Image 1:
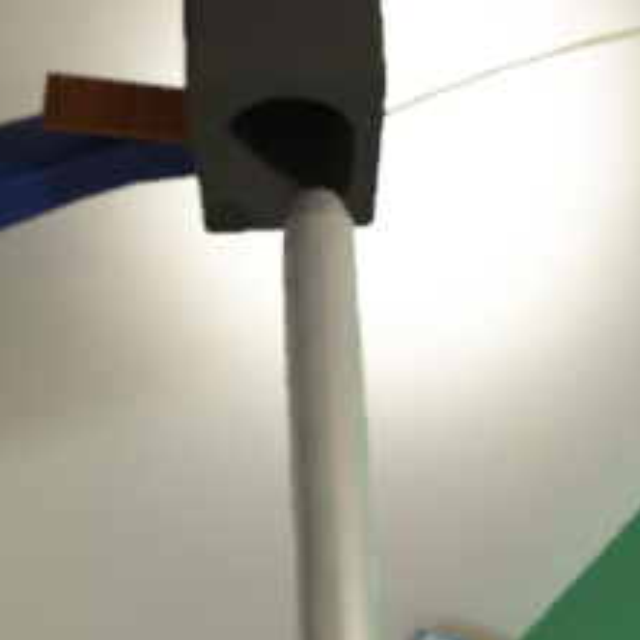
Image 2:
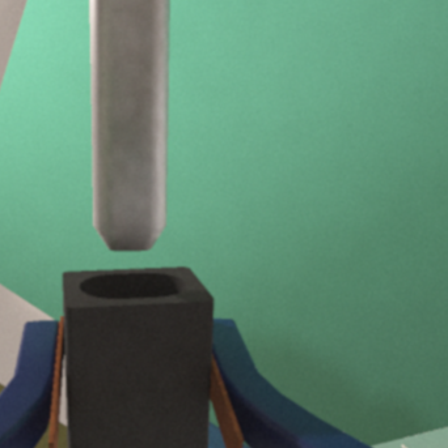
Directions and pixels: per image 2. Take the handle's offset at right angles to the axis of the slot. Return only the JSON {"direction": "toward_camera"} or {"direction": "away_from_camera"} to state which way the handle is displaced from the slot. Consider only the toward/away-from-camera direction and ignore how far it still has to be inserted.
{"direction": "away_from_camera"}

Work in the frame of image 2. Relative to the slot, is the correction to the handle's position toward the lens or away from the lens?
Toward the lens
